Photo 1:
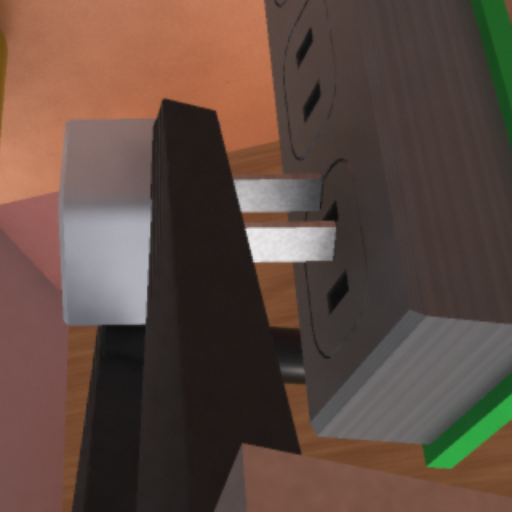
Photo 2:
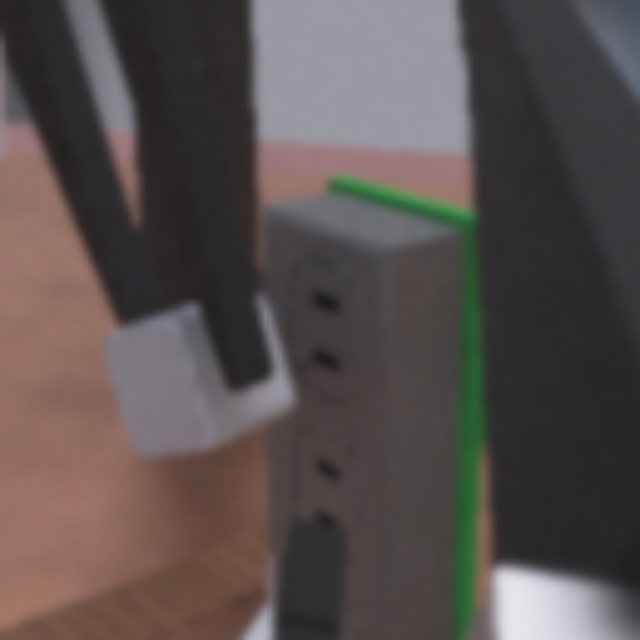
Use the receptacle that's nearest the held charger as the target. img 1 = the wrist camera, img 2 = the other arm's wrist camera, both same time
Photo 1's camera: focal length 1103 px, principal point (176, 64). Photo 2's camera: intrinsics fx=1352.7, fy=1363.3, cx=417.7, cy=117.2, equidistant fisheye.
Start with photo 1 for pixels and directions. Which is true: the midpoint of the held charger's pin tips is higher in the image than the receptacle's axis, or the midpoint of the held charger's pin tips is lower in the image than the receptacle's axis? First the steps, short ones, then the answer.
Tip at (329, 215), receptacle at (332, 256)
Gap along the axis ≈ 3.1 mm
Pushed straight in, it lands at (347, 217)
Its miss has a component of 40.1 px up in the image
Scale that way ≈ 6.39 px/mm
Offset = 40.1 / 6.39 = 6.3 mm
=> higher

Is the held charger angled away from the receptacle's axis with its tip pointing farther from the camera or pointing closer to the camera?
closer

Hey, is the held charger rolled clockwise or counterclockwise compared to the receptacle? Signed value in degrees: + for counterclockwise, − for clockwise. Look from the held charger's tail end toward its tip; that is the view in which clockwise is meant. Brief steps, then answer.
Across its tip, its midline runs from (327, 232) to (330, 199)
Matched to the receptacle, that would run from (326, 226) to (331, 204)
So it's rolled about 22° counterclockwise
=> 22

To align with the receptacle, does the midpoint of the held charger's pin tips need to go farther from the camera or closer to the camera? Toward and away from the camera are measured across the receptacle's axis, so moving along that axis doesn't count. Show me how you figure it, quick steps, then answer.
Photo 1: tip at (329, 215), receptacle at (332, 256)
Photo 2: tip at (292, 337), receptacle at (325, 331)
Let g be the gap along the axis, d the offset away from photo 1's camera, and s the offset downward in photo 1
s ≈ -6.3 mm
In photo 1 it looks 1.1 mm out along the axis: 0.93 g + 0.36 d + 0.01 s = 1.1
In photo 2 it looks -0.6 mm across the axis (down is positive): 0.84 d - 0.54 s = -0.6
Solving: g = 3.1 mm, d = -4.8 mm
=> farther
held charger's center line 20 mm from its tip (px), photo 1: (200, 217)
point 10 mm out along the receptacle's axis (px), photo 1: (273, 250)
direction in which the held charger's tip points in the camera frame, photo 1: [1.00, -0.01, 0.04]
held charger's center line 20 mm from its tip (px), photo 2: (228, 362)
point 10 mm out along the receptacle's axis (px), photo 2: (287, 341)
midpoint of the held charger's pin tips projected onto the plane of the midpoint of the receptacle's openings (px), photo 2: (304, 334)

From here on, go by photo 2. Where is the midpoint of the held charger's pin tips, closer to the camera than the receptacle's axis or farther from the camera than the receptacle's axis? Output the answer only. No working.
farther
